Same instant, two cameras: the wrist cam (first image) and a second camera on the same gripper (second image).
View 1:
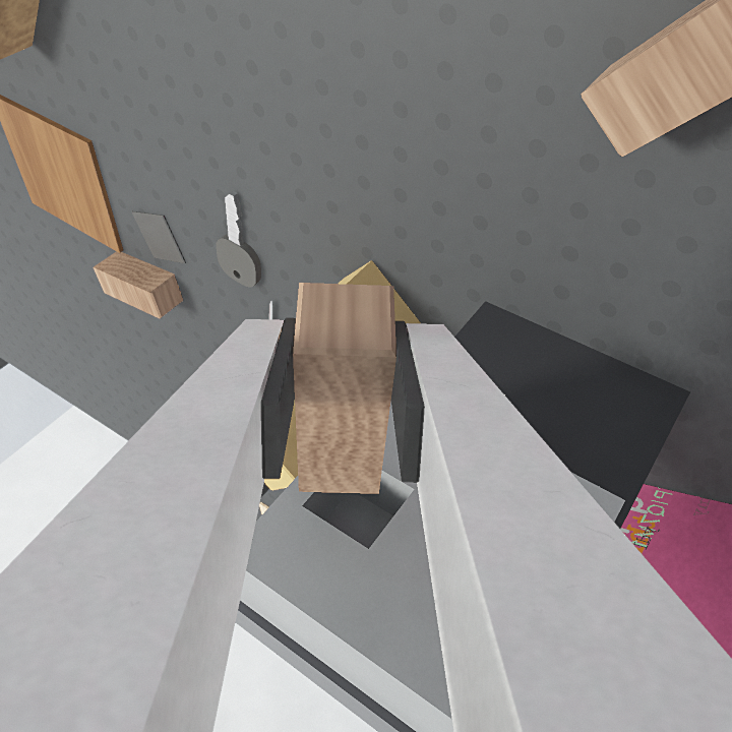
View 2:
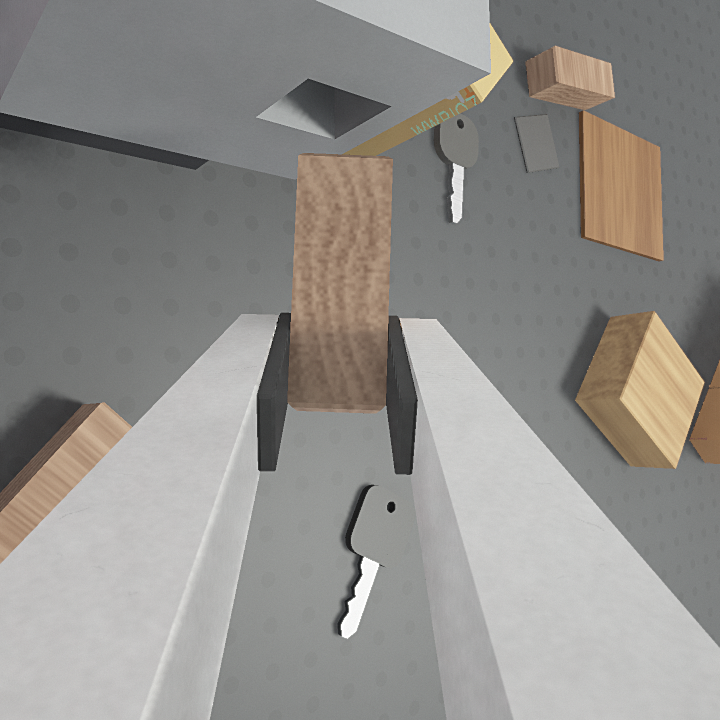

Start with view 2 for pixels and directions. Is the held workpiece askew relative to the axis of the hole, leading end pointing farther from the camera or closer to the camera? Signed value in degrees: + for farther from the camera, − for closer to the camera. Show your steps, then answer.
If it were straight, the held workpiece would be seen about 70° from end-on
It's seen about 68° from end-on
Its rear end leans 70 - 68 = 2° closer to the camera, so its leading end points farther from the camera
Final answer: 2

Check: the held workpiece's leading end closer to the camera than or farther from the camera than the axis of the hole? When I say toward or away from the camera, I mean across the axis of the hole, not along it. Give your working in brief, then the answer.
View 2: leading end at (345, 170), hole at (322, 111)
View 1: leading end at (339, 460), hole at (358, 497)
Let g be the gap along the axis, d the offset away from view 2's camera, and s the offset to the right in view 2
s ≈ 3.9 mm
In view 2 it looks 10.1 mm out along the axis: 0.91 g + 0.42 d - 0.01 s = 10.1
In view 1 it looks 7.6 mm out along the axis: 0.52 g + 0.85 d + 0.01 s = 7.6
Solving: g = 9.8 mm, d = 2.9 mm
Final answer: Farther

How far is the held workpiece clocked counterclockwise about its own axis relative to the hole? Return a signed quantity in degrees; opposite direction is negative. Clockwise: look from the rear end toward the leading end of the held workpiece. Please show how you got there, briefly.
Across its leading end, its midline runs from (305, 169) to (385, 172)
Matched to the hole, that would run from (311, 160) to (376, 180)
So it's rolled about 35° counterclockwise
Final answer: 35

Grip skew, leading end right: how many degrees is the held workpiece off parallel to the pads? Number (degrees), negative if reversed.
1

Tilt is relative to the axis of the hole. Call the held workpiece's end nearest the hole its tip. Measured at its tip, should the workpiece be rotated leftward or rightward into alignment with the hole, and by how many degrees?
Leftward, 3°

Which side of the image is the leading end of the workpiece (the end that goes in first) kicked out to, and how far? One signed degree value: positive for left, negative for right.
-3°

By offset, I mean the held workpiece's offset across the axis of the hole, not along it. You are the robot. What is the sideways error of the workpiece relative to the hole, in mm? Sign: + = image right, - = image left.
+3.9 mm

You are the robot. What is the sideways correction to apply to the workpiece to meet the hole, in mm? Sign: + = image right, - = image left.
-3.9 mm
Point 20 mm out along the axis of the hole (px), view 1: (358, 443)
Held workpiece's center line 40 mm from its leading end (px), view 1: (345, 330)
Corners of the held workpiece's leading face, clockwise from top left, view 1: (306, 431), (374, 433), (374, 492), (303, 490)
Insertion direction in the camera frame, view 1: [0.00, 0.67, 0.74]
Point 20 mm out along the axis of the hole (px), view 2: (323, 221)
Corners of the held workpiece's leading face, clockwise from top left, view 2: (303, 152), (388, 156), (382, 187), (307, 184)
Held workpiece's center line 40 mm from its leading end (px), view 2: (337, 389)
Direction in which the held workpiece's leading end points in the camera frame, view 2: [0.03, -0.99, 0.12]
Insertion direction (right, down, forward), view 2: [-0.01, -1.00, 0.08]
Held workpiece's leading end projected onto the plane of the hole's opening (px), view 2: (344, 118)
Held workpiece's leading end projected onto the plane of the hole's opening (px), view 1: (340, 486)

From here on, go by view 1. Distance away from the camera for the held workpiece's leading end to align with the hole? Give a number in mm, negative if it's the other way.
-3.0
